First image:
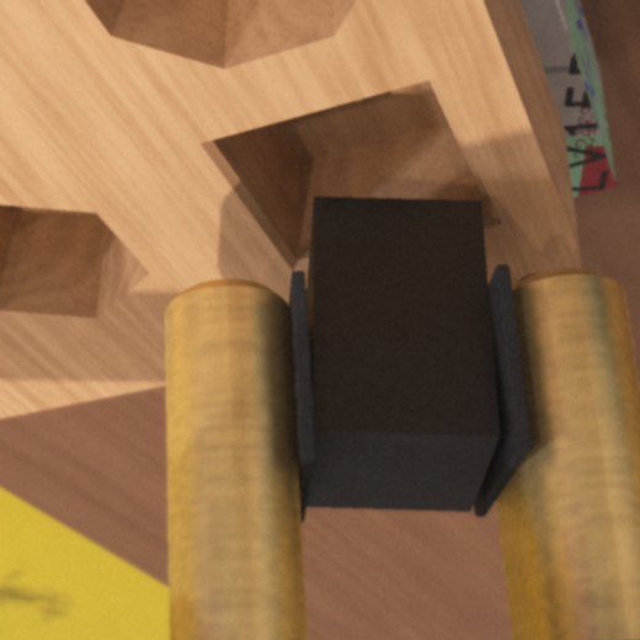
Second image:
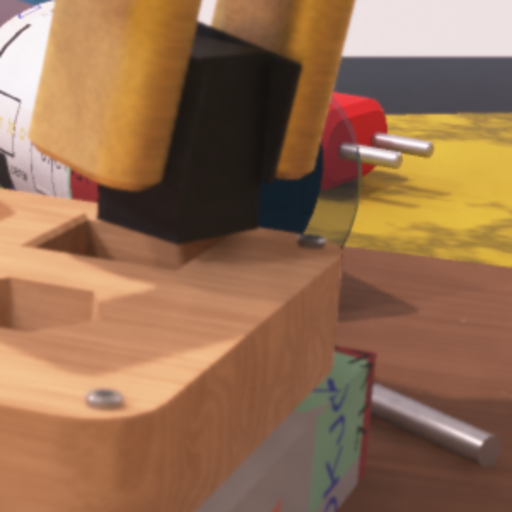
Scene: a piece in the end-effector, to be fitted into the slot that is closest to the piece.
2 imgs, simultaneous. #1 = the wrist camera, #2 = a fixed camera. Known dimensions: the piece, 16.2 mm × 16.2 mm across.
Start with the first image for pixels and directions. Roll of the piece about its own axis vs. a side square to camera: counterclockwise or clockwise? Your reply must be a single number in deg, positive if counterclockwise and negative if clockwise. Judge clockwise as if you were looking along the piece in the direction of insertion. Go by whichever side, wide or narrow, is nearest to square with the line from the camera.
-7
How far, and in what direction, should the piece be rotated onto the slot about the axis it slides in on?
24 degrees counterclockwise
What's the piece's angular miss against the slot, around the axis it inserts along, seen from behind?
24 degrees clockwise
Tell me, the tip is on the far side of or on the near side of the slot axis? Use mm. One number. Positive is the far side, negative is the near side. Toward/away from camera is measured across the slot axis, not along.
6
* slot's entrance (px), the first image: (356, 185)
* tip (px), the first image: (389, 247)
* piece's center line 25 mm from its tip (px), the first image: (396, 468)
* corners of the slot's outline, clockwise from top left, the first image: (211, 146), (429, 86), (492, 222), (297, 266)
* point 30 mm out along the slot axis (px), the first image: (361, 457)
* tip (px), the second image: (177, 224)
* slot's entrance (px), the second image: (128, 240)
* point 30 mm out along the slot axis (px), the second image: (140, 31)
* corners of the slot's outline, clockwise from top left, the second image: (27, 245), (88, 214), (224, 234), (172, 268)
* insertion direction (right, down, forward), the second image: [-0.07, 0.97, 0.24]
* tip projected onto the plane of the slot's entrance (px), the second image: (175, 245)
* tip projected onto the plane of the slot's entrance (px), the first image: (388, 222)
